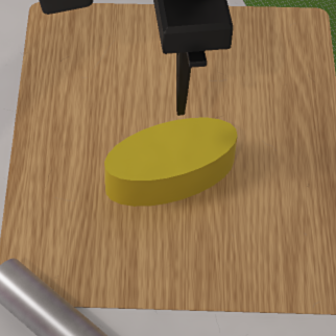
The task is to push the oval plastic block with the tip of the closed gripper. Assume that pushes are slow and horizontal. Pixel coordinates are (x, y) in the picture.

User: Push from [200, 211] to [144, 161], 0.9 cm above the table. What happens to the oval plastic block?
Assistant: It slides, and turns clockwise by about 40° (seen from above).
